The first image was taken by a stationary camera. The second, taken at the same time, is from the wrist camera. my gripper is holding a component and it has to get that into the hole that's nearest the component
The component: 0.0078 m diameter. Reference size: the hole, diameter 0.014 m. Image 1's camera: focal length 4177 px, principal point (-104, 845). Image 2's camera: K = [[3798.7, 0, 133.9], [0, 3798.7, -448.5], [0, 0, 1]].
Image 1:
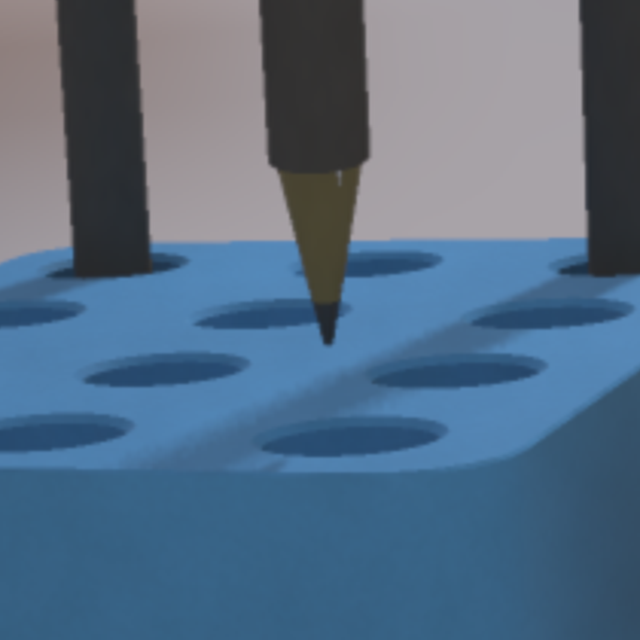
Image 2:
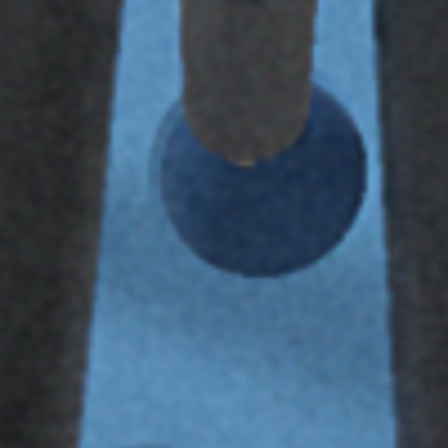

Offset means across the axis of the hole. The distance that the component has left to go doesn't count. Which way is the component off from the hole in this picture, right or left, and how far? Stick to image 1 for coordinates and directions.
Left, 1.3 mm

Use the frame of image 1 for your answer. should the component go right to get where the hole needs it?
yes

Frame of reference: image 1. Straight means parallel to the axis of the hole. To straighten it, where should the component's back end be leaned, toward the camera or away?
It should be leaned away from the camera.
